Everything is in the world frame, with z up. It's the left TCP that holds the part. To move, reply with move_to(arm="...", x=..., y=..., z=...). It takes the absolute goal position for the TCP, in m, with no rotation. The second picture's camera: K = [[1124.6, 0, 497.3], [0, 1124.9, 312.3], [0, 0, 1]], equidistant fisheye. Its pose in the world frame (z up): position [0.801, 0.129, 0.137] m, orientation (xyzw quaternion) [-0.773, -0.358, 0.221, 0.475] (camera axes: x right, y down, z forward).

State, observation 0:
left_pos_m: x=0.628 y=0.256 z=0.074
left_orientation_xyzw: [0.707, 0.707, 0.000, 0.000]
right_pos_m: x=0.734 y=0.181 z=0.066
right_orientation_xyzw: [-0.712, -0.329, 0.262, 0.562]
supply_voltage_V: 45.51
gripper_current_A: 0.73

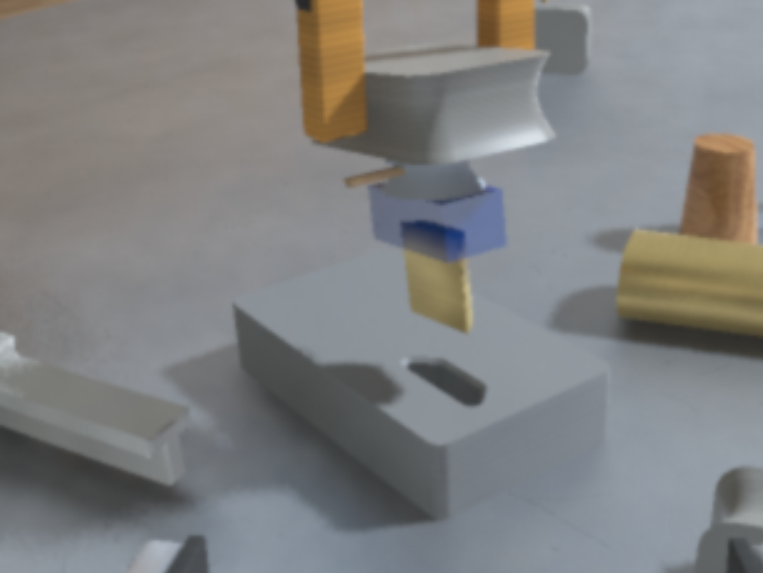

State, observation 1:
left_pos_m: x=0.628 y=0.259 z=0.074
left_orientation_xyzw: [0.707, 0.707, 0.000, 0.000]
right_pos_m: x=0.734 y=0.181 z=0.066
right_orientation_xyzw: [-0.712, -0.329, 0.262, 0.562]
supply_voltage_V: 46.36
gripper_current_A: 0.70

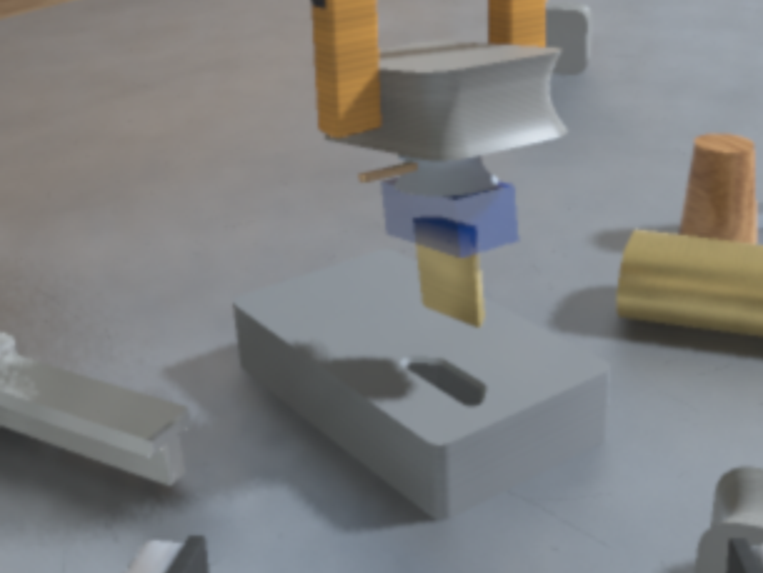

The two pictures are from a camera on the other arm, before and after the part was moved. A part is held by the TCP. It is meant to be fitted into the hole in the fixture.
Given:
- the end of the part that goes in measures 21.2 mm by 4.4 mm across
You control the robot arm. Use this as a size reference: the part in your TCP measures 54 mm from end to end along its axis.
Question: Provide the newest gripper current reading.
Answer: 0.70 A
